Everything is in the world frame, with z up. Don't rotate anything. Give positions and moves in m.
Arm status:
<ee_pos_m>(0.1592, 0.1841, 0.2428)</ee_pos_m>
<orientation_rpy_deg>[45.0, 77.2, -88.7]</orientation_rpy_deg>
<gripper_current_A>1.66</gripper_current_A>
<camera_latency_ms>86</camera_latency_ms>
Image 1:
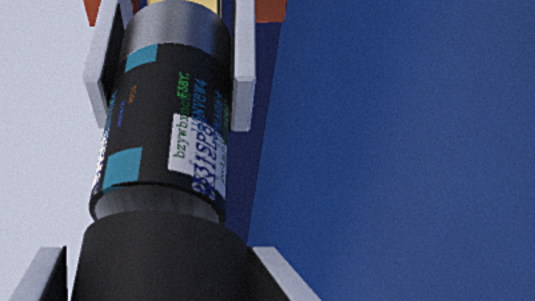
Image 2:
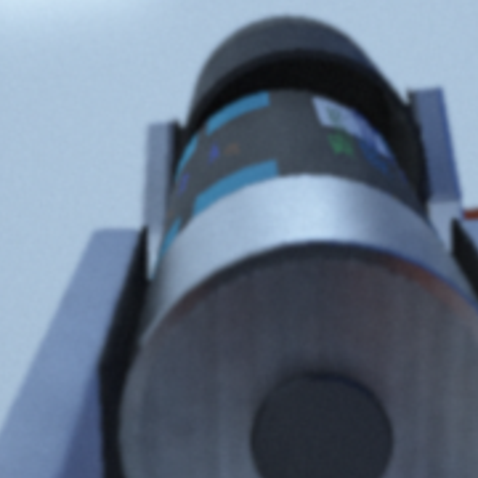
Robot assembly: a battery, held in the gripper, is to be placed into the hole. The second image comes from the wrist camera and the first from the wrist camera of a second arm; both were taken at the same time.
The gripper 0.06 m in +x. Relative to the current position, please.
(0.0600, 0.0000, 0.0000)
